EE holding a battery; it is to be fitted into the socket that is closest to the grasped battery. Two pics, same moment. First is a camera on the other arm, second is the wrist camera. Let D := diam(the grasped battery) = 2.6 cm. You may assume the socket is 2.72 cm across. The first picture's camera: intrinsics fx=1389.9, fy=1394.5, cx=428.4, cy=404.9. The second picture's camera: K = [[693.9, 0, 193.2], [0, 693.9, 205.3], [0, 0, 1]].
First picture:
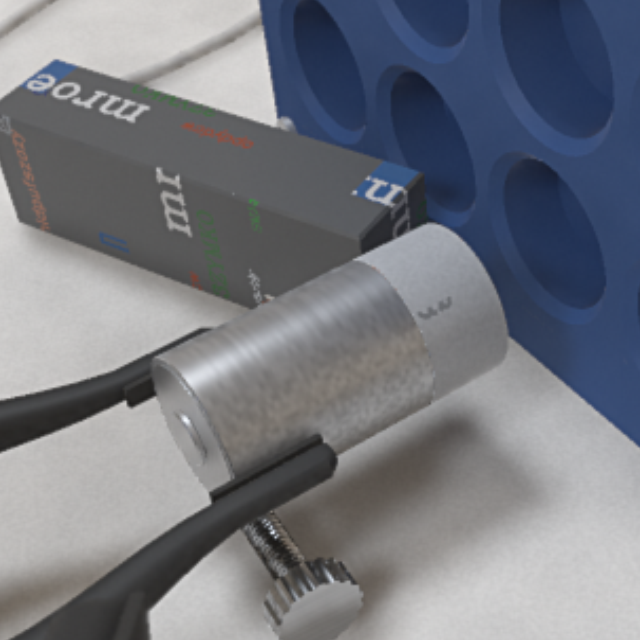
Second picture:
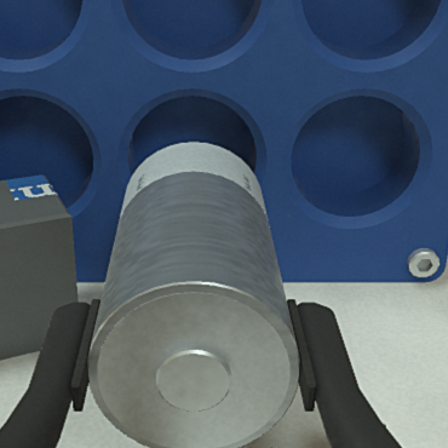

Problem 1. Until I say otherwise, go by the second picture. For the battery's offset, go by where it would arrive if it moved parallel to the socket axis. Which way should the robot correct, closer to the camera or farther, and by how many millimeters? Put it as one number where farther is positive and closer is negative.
-2.4 mm
